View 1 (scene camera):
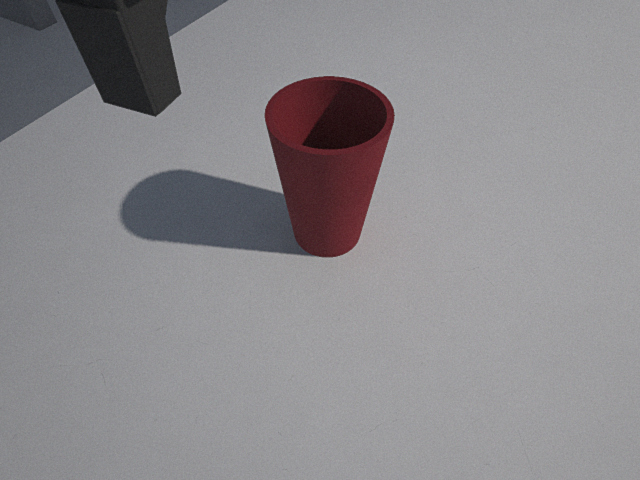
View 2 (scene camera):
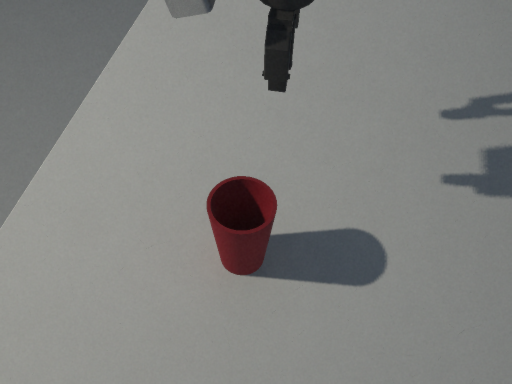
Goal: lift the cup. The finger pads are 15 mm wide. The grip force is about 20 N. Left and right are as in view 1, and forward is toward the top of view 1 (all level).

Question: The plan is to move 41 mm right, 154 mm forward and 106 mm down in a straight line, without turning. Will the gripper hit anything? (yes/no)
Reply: yes
